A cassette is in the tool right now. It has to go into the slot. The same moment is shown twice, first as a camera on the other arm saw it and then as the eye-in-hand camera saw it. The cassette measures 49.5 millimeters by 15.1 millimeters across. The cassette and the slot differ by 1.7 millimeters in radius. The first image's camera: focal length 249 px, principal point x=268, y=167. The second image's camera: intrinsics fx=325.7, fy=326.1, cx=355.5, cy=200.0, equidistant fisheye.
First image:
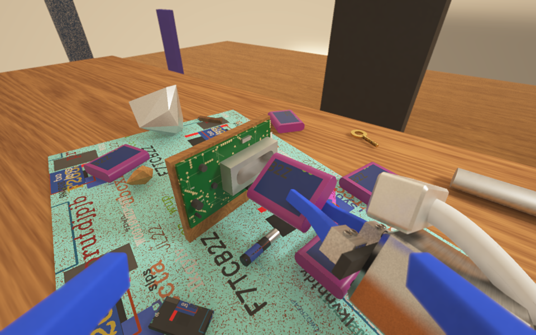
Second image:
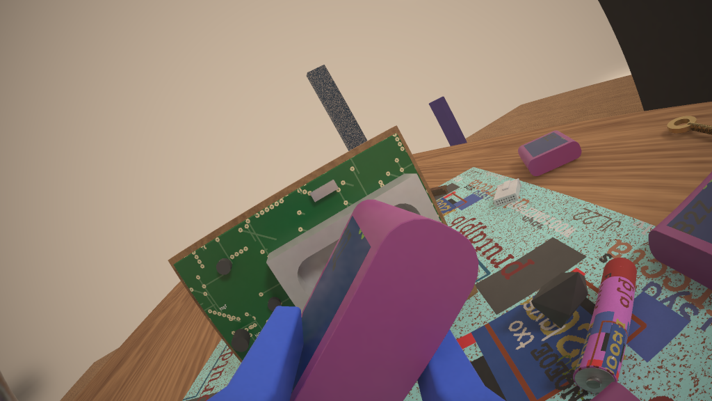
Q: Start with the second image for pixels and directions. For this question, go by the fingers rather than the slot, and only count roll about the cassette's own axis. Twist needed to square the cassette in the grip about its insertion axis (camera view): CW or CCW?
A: CCW

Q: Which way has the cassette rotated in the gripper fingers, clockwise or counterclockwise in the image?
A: Clockwise
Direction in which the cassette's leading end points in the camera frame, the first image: [-0.70, -0.34, 0.62]
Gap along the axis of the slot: 17.3 mm
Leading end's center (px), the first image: x=264, y=175

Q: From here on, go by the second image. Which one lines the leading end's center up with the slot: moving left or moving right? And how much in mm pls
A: 8.4 mm right
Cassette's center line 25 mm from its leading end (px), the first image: x=284, y=186
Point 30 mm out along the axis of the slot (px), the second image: x=384, y=276

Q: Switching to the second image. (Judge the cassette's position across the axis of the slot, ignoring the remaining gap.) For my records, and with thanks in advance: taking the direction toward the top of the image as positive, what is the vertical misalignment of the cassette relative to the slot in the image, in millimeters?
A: -1.9 mm
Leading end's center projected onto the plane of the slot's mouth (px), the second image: x=340, y=258
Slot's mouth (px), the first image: x=256, y=167
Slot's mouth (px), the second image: x=363, y=252

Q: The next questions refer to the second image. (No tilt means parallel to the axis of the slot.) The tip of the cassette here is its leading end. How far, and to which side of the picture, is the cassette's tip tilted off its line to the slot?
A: 7° to the right

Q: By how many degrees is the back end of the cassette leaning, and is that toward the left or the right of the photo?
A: 7°, toward the left.

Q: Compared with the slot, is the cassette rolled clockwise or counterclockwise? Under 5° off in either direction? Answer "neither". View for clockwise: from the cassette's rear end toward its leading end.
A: Counterclockwise

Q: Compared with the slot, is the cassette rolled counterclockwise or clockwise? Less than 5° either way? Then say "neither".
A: Counterclockwise
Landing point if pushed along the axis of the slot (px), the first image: x=250, y=168
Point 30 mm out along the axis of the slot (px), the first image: x=280, y=179

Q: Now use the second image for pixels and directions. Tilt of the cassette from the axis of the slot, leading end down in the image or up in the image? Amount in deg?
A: 2° down

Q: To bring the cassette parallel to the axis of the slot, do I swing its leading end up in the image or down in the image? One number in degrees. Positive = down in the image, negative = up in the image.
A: -2
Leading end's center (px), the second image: x=348, y=272
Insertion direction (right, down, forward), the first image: [-0.76, -0.38, 0.52]

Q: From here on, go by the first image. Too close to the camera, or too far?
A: Too close.

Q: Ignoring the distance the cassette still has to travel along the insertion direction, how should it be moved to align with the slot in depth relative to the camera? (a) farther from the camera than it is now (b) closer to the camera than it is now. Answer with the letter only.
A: a
